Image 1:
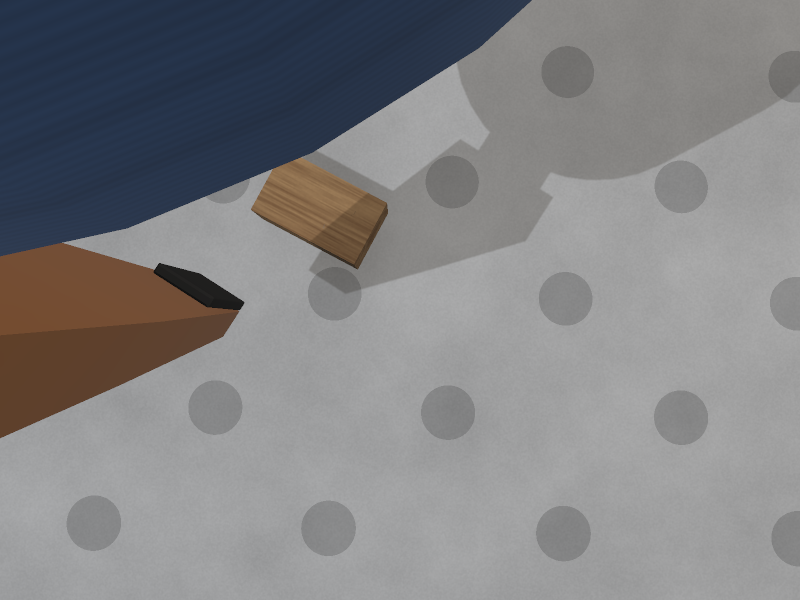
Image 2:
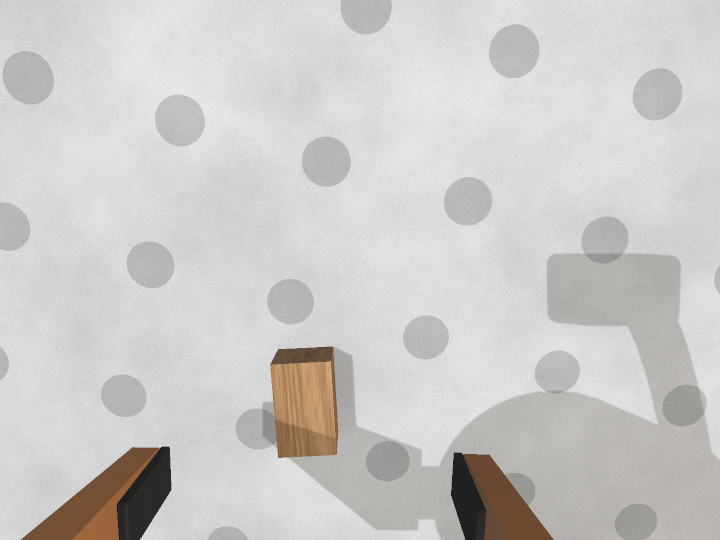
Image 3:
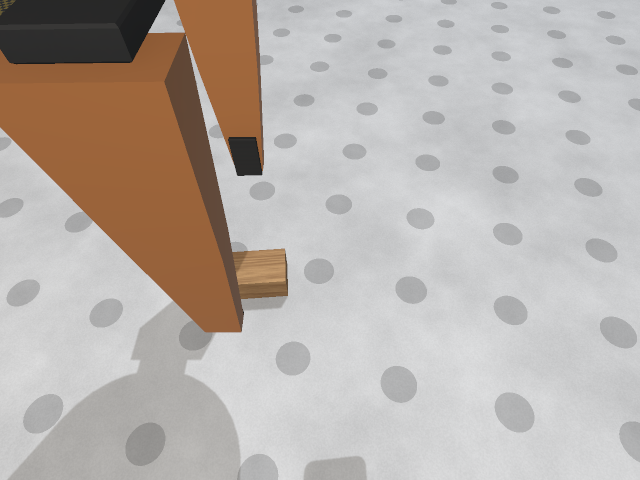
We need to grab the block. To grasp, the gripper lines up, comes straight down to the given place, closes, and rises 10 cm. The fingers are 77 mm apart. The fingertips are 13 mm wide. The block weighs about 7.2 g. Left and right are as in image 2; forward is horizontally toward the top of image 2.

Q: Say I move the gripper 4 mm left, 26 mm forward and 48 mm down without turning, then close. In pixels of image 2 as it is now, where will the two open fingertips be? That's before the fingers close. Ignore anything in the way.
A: [208, 326] and [415, 331]

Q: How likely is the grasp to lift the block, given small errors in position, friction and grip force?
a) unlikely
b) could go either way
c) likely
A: a

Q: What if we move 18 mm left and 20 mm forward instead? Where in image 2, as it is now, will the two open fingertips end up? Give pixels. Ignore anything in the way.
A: [97, 399] and [386, 405]
